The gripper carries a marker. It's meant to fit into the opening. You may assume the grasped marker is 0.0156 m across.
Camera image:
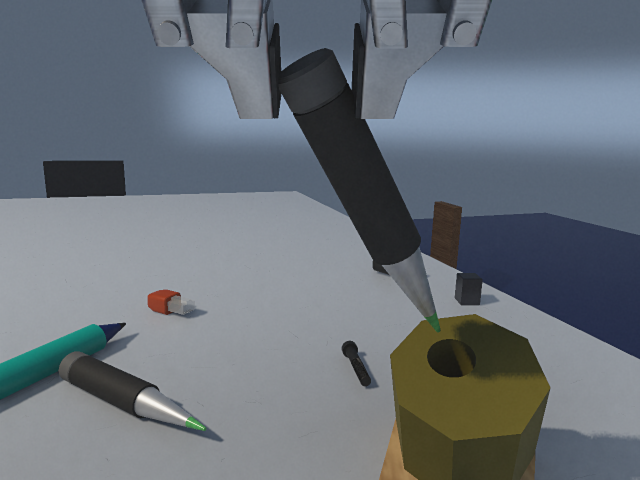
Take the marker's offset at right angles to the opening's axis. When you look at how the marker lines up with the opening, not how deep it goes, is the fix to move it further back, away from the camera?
No
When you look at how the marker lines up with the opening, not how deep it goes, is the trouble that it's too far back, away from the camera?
Yes
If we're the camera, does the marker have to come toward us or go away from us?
toward us
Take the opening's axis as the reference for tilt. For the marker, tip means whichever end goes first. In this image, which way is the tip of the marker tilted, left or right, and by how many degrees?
Right, 19 degrees
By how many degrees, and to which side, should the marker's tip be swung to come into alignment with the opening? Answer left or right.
19 degrees, left
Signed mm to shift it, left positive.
-4.3 mm
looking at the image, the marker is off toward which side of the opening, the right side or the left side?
the left side
